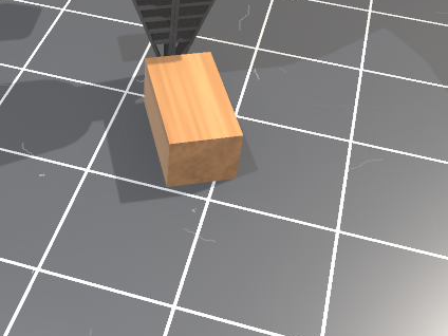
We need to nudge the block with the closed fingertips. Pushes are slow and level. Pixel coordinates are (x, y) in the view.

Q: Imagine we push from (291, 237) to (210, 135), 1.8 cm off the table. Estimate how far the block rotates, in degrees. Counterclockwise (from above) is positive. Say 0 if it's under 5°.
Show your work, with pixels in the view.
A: In the view, it goes mostly up.
The center of mass is at (189, 117). Projected to the push's height, it's at (190, 109).
The push's line passes through the center of mass.
Pushing up, through the center of mass, slides it with almost no turn.
Answer: 0
